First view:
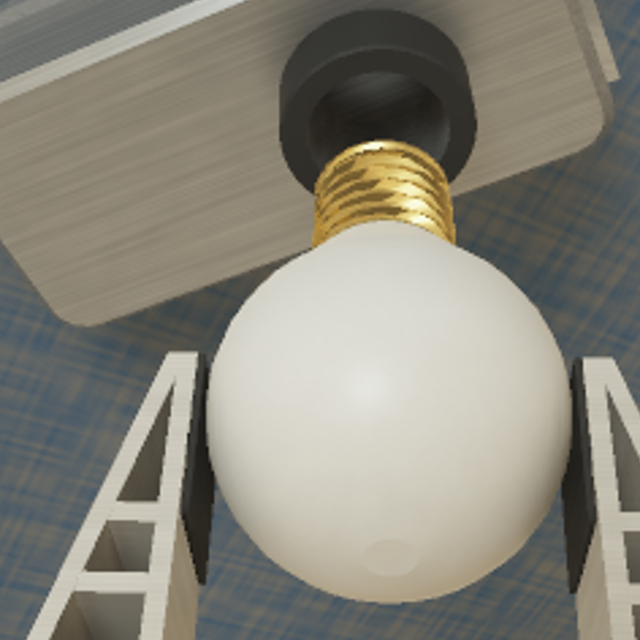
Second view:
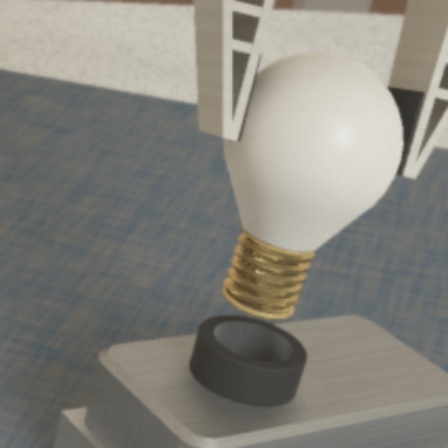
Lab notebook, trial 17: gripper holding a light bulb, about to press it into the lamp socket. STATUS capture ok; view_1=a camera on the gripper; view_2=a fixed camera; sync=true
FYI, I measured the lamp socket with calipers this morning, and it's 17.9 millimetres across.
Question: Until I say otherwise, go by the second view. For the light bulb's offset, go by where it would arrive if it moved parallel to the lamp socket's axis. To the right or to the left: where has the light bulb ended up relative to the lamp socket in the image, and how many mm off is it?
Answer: To the left, 1.6 mm

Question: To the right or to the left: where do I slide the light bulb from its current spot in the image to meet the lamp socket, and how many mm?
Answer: To the right, 1.6 mm

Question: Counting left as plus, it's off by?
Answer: 1.6 mm

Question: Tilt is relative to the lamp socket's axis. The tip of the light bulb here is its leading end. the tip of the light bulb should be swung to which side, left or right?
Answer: right

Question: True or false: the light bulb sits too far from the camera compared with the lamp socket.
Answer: True

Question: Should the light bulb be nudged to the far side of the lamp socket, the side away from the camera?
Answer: No

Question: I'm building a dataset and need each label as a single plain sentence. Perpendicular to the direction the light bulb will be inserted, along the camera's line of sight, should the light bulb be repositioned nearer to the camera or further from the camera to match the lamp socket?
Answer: It should be repositioned nearer to the camera.
